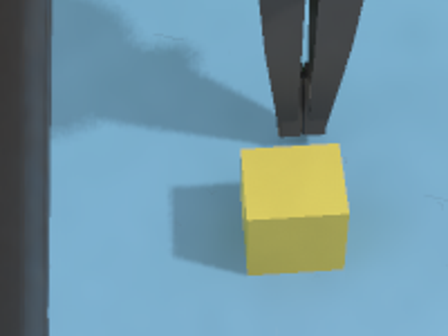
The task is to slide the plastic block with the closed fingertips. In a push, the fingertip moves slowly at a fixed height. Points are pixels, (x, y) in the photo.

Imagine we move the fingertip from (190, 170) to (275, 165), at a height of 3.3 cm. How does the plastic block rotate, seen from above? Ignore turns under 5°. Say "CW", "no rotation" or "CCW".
CW
